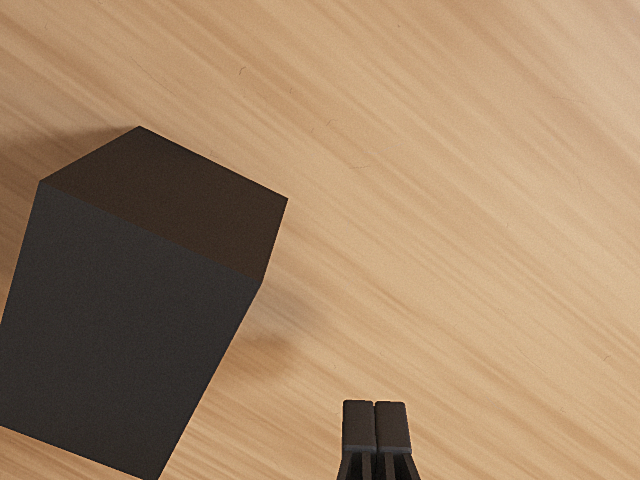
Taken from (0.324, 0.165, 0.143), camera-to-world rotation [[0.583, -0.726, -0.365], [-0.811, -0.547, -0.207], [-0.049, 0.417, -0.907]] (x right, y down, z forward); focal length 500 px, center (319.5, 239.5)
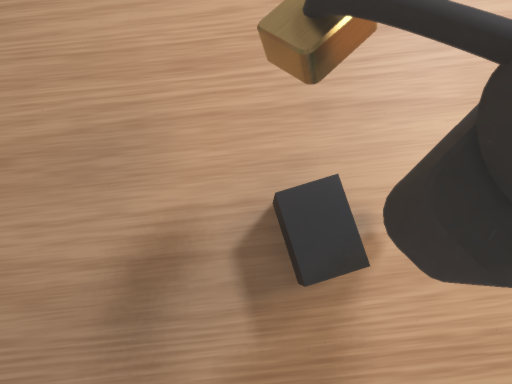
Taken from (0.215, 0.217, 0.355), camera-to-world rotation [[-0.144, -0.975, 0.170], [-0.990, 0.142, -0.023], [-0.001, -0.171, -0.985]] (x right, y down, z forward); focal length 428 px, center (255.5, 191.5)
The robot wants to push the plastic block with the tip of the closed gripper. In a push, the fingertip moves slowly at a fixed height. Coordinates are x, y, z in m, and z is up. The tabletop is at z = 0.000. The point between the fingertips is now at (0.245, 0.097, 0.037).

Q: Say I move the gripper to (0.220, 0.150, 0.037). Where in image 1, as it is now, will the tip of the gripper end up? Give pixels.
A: (162, 383)

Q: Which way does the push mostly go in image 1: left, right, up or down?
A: left

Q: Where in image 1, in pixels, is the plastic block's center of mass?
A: (147, 296)

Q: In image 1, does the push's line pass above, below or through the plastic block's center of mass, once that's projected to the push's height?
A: Below it

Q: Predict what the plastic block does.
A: It slides, and turns clockwise by about 25° (seen from above).

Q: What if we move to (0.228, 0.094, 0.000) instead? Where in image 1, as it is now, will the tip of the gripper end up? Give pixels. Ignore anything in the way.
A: (344, 376)

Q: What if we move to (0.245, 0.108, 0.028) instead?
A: (339, 381)
